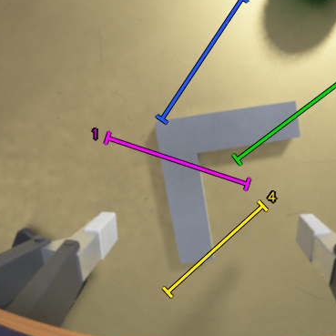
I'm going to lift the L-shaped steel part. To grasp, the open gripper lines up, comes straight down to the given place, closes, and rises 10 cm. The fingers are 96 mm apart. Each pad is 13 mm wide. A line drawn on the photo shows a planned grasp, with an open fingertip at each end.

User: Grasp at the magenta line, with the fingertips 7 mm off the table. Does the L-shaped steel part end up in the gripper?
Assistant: Yes.
